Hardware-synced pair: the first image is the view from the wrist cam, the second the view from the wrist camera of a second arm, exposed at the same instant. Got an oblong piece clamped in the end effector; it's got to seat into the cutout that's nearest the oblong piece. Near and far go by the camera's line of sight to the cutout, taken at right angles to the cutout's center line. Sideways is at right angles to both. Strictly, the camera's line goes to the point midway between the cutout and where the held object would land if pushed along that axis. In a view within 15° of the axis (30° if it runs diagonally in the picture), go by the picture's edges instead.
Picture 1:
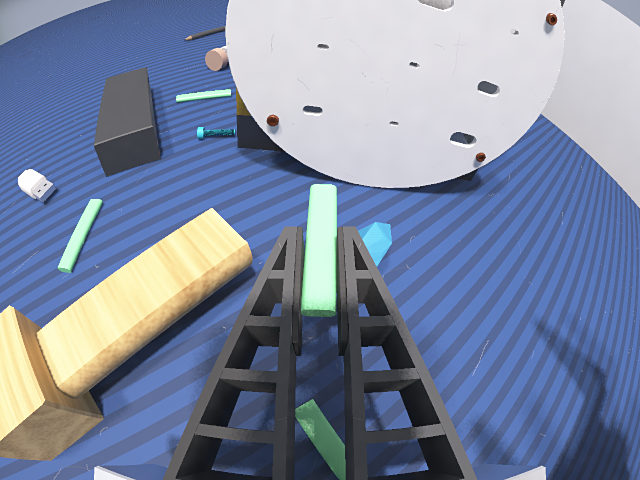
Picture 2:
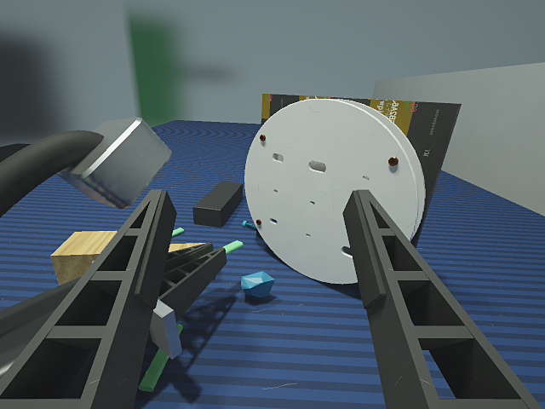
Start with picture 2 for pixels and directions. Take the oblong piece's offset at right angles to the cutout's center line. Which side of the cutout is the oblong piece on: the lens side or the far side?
the lens side
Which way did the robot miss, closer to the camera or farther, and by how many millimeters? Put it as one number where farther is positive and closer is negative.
-4 mm
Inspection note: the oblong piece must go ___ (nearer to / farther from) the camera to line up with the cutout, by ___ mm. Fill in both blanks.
Farther from, 4 mm
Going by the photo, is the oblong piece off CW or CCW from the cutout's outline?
It's off 8° CCW.
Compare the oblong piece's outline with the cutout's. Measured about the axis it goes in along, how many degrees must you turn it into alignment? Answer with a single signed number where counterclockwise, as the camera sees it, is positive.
-8 degrees
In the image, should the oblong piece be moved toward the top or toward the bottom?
Top
